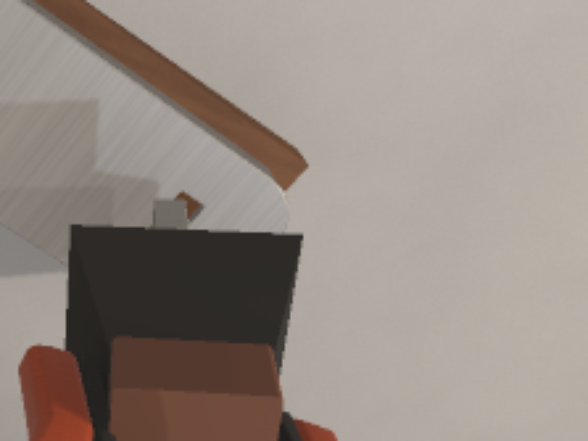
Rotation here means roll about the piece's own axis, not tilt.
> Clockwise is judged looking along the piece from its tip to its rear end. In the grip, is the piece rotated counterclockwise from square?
No

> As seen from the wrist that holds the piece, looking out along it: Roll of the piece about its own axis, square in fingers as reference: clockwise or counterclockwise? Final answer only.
Counterclockwise

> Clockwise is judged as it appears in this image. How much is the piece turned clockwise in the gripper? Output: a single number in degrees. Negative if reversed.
-22

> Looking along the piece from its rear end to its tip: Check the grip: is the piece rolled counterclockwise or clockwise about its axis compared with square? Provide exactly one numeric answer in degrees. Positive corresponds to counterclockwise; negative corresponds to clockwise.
22
